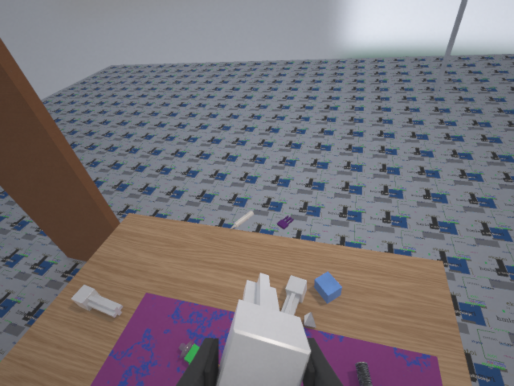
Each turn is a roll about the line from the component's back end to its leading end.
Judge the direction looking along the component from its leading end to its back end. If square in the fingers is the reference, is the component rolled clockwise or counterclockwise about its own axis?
Counterclockwise

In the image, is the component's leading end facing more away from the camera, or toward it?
Away
